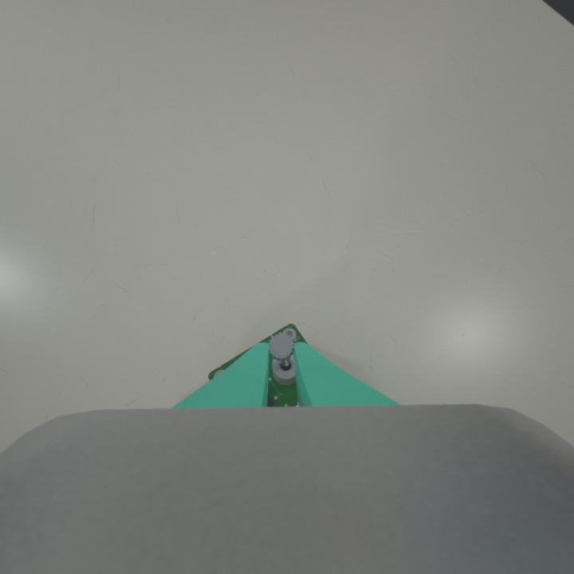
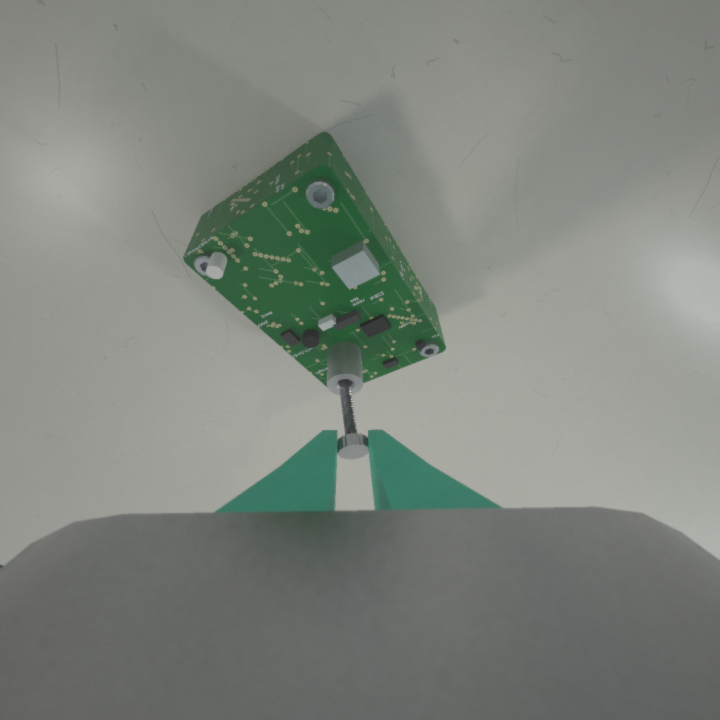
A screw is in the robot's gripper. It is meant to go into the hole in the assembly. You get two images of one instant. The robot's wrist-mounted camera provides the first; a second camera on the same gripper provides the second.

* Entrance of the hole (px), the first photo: [285, 364]
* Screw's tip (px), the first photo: [285, 361]
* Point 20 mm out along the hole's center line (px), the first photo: [286, 351]
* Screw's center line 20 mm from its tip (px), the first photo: [281, 348]
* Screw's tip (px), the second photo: [345, 389]
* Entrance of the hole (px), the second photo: [345, 385]
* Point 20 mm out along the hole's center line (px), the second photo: [346, 438]
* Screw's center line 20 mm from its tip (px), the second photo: [352, 443]
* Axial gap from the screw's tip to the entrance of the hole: 1 mm
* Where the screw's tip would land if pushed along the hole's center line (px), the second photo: [345, 386]
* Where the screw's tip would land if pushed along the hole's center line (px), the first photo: [285, 362]

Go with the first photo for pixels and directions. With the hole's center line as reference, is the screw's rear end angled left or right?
Left

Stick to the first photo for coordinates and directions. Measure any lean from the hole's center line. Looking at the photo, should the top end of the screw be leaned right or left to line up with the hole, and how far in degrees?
Right, 5°

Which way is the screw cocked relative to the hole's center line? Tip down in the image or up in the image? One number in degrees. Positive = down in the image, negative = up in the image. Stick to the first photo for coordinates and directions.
0
